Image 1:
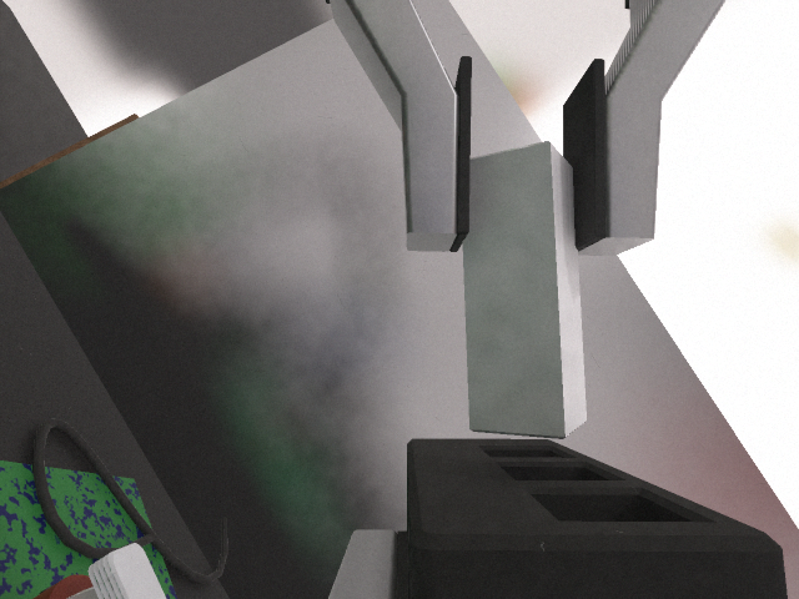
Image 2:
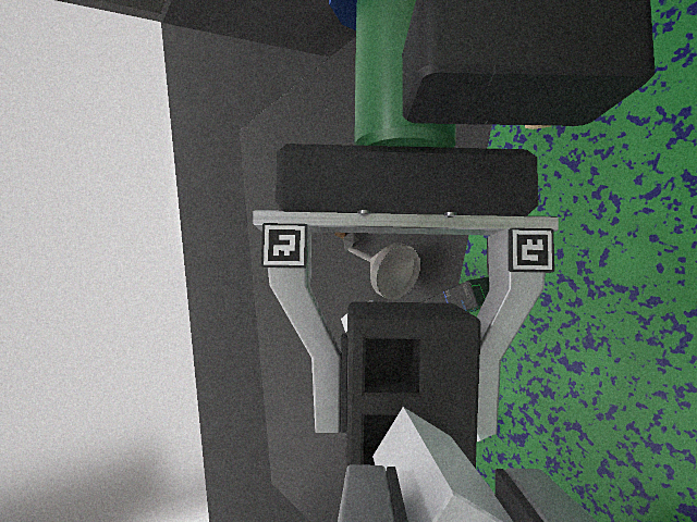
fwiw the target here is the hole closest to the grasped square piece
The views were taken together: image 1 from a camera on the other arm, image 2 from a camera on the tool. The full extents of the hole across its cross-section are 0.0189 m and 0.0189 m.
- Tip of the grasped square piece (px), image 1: (530, 427)
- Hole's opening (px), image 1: (554, 470)
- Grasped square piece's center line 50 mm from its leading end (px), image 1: (518, 185)
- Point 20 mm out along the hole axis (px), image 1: (550, 372)
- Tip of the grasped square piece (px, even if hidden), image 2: (411, 445)
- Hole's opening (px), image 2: (391, 443)
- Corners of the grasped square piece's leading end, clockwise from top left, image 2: (403, 408), (448, 436), (420, 482), (375, 454)
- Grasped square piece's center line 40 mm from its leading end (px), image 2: (445, 514)
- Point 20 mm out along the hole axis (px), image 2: (398, 474)
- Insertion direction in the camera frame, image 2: [-0.02, -0.06, 1.00]
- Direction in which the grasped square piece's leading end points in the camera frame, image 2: [-0.05, 0.03, 1.00]
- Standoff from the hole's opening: 9.0 mm
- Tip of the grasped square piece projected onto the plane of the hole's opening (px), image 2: (407, 433)
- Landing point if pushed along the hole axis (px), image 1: (531, 473)
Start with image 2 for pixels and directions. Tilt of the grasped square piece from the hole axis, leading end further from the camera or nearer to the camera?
Further
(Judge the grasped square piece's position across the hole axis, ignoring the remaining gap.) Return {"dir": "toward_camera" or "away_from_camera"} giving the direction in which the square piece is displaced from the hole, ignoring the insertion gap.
{"dir": "toward_camera"}
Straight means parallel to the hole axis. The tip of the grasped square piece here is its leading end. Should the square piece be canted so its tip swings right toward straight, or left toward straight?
Right
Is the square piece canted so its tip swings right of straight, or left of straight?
Left
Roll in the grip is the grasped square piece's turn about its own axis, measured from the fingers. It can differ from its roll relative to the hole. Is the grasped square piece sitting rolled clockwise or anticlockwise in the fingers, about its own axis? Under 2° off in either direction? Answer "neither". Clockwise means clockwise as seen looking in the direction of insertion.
Clockwise
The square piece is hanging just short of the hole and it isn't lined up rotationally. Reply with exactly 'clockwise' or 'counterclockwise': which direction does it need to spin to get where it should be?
counterclockwise
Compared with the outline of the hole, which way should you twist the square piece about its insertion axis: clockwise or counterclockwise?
Twist it counterclockwise.
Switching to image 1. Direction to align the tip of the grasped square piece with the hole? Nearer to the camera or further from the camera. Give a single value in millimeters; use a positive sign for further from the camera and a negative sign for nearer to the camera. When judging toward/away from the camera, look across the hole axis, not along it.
4.9
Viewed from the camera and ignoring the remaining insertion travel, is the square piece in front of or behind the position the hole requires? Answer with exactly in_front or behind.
in_front
